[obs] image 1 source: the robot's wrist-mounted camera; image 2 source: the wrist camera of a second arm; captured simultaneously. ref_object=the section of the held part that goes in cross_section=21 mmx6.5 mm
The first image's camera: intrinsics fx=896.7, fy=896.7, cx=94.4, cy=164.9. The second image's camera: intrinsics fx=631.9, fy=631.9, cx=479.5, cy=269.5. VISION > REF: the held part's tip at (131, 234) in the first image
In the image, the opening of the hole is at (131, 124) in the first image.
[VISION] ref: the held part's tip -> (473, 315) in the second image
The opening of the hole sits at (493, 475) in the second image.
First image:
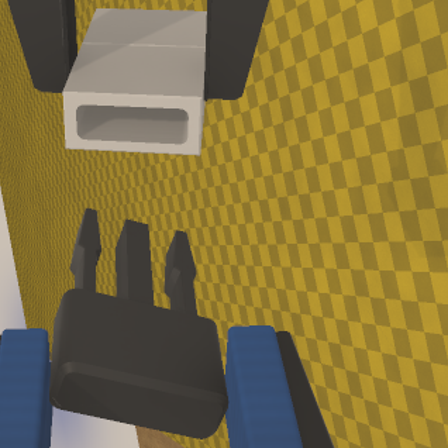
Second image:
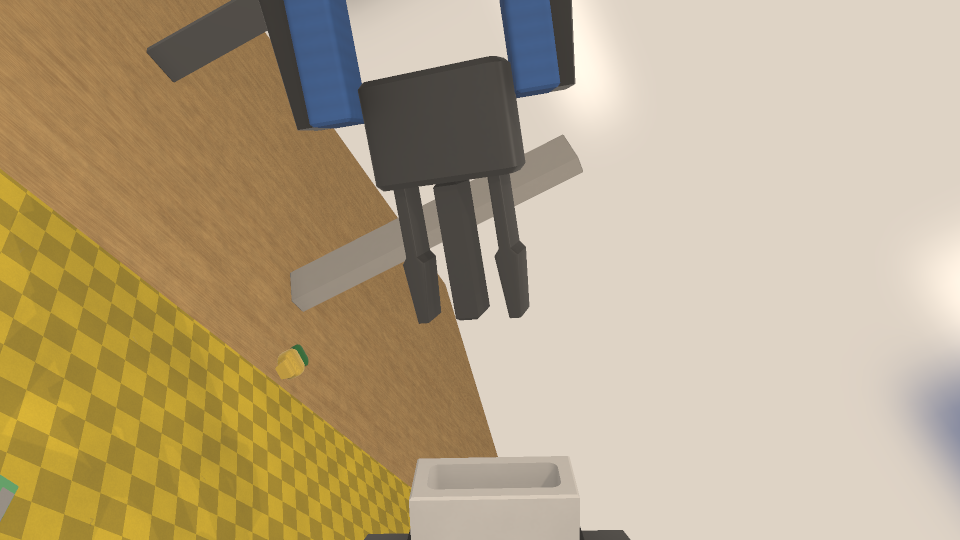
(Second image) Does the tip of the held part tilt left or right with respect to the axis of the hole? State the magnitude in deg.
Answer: Right, 7.7 degrees

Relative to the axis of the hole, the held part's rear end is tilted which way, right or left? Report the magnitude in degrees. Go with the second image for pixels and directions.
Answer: Left, 7.7 degrees

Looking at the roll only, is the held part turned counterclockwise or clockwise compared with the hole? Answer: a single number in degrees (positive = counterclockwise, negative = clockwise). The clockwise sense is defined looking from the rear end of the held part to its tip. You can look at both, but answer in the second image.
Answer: -17.5

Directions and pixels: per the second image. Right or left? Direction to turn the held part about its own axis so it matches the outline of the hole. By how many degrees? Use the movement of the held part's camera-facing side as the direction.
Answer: Right, 17.5 degrees

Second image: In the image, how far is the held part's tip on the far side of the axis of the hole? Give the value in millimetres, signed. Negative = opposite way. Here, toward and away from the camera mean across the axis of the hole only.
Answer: +8.4

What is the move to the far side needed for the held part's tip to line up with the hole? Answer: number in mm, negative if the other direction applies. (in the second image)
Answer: -8.4

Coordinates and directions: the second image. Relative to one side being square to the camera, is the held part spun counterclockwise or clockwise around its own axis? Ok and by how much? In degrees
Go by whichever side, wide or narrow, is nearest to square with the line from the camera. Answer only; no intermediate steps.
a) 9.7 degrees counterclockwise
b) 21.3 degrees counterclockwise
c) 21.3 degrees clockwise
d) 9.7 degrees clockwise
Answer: c

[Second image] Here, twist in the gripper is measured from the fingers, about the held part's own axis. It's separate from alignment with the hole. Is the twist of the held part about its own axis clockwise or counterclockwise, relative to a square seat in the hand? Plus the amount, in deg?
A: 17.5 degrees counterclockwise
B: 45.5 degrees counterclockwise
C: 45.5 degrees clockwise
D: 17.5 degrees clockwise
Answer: D
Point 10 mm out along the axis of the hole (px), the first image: (126, 148)
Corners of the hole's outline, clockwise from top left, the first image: (75, 104), (188, 109), (187, 144), (77, 139)
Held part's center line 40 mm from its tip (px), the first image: (138, 397)
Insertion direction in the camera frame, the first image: [0.15, -0.50, 0.85]
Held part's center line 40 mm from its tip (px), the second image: (434, 81)
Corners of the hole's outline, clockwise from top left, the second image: (430, 464), (556, 462), (562, 487), (426, 489)
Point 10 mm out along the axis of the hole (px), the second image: (492, 421)
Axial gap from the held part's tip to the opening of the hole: 26.3 mm
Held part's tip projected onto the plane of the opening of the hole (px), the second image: (477, 451)
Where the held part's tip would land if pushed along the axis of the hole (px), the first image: (145, 161)

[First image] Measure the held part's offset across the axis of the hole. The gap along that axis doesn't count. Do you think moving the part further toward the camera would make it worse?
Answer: No

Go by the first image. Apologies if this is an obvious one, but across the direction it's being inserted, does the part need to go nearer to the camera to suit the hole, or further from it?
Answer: nearer
